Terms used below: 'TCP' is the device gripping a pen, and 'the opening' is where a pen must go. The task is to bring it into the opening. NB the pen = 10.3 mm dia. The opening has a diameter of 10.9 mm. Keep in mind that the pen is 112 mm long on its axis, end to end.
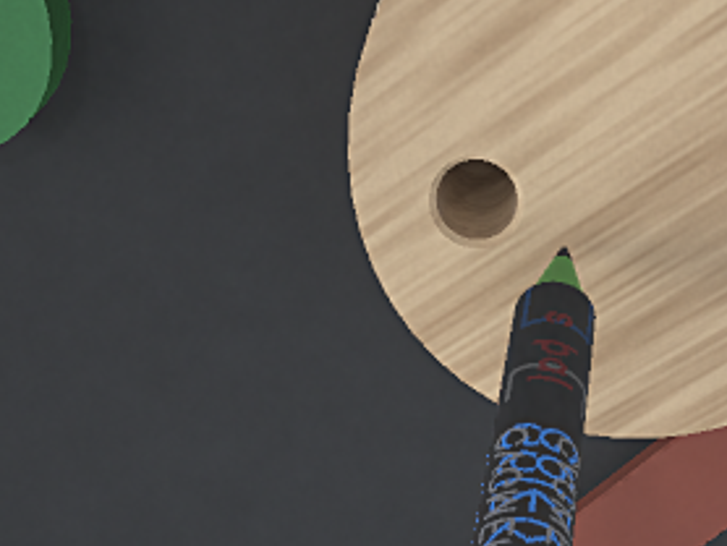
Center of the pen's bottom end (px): [564, 249]
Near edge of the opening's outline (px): [474, 161]
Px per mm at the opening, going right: 7.5
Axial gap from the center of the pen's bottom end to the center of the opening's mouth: 1 mm
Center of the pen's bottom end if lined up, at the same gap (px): [476, 207]
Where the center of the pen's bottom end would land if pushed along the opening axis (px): [563, 245]

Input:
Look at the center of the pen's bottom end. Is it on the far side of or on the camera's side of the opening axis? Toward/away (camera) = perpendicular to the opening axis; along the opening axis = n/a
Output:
Far side

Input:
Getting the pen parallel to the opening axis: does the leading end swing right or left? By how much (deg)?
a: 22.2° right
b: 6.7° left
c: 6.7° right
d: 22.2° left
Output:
b

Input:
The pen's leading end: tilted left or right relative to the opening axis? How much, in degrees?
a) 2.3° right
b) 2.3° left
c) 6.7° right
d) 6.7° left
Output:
c

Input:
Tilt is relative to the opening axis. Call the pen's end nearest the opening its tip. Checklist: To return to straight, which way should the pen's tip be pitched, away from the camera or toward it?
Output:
The tip should be pitched 8.6° away from the camera.

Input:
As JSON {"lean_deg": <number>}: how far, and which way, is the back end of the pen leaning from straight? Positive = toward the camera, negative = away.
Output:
{"lean_deg": -8.6}
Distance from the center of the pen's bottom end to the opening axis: 13 mm
